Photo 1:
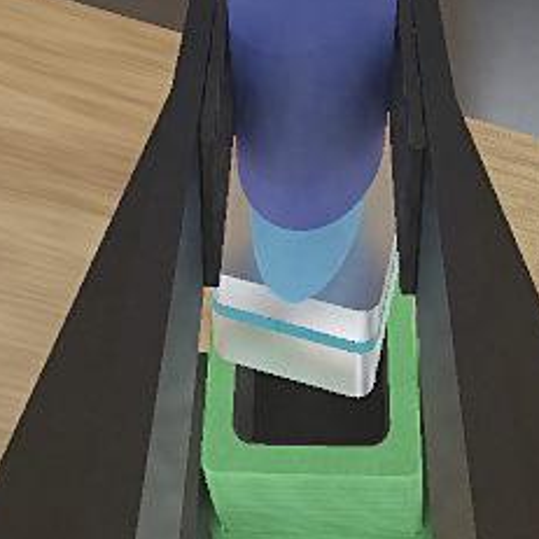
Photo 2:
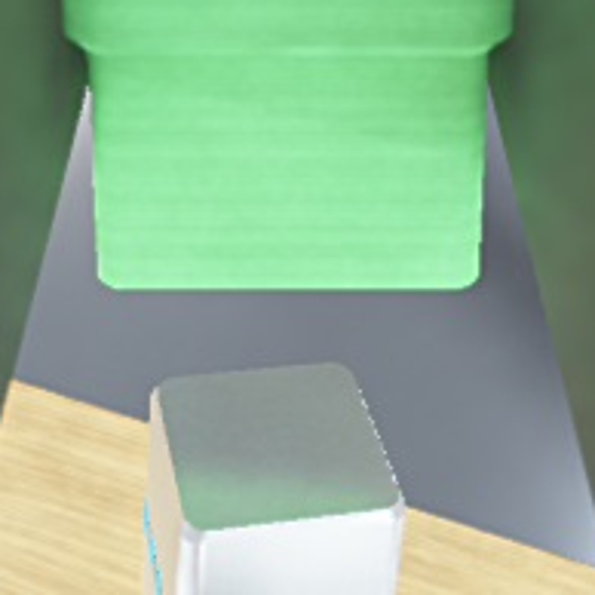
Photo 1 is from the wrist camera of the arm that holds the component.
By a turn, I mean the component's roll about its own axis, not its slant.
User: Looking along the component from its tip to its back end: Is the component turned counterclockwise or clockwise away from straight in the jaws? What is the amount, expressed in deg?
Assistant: Counterclockwise, 13 degrees

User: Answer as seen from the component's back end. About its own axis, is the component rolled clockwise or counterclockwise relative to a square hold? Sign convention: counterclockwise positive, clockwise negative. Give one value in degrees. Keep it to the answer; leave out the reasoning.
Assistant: -13

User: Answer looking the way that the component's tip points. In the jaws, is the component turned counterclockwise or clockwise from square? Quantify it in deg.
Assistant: Clockwise, 13 degrees

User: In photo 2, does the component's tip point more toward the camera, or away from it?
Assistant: Toward

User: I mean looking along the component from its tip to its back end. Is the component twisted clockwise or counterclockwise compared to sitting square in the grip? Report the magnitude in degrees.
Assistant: Counterclockwise, 13 degrees

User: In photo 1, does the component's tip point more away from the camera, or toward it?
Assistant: Away
